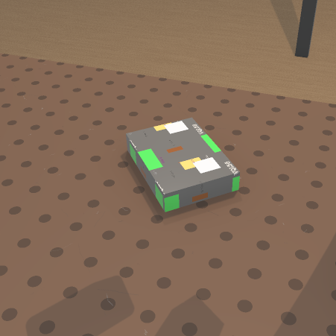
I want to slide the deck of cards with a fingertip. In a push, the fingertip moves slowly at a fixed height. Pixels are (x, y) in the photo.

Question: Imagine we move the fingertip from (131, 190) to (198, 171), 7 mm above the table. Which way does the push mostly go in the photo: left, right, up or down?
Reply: right

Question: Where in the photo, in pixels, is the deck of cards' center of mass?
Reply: (179, 160)

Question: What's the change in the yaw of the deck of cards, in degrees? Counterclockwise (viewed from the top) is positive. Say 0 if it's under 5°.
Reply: 37
